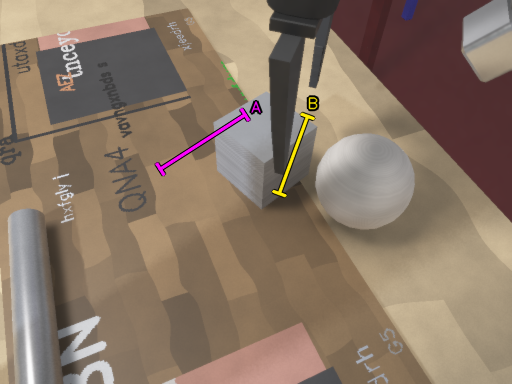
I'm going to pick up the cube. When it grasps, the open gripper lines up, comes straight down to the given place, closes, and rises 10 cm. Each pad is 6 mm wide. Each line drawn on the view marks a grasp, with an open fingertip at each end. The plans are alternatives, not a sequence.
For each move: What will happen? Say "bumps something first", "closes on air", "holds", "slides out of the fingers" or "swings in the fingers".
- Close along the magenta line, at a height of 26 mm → closes on air
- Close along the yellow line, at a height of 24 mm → slides out of the fingers
